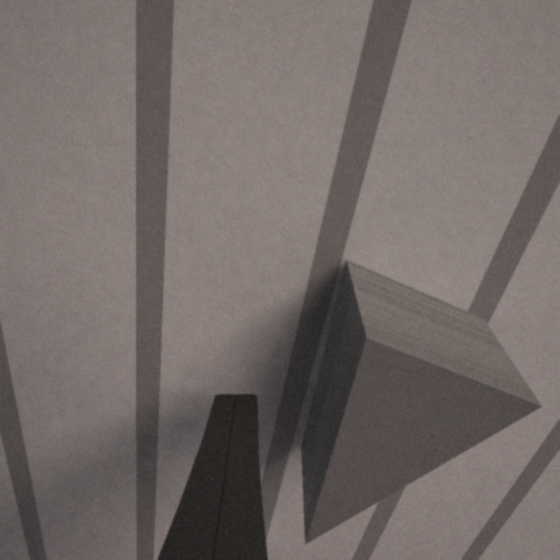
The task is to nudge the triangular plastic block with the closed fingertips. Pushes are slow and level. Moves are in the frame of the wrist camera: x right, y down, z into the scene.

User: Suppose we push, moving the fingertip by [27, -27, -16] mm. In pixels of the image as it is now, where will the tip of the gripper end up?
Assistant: [372, 290]

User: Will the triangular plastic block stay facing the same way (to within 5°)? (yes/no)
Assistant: no

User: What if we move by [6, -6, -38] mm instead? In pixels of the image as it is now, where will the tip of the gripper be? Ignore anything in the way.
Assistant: [254, 442]

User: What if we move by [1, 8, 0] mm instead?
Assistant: [243, 440]
